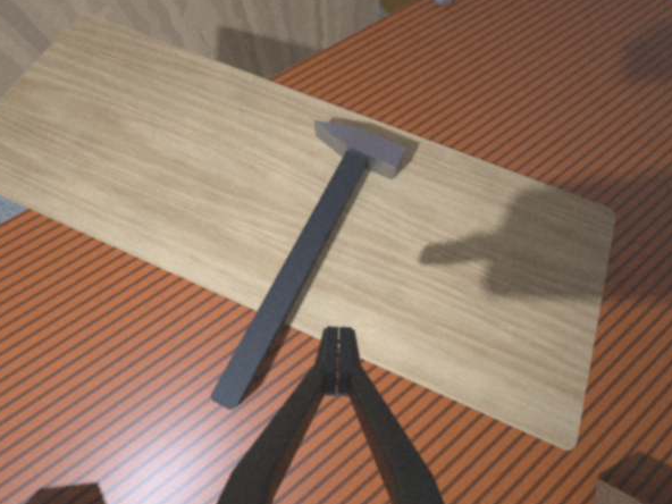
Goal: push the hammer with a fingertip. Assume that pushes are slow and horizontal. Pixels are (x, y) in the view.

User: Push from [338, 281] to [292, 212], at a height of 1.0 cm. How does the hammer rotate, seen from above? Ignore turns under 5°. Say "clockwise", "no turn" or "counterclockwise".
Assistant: clockwise
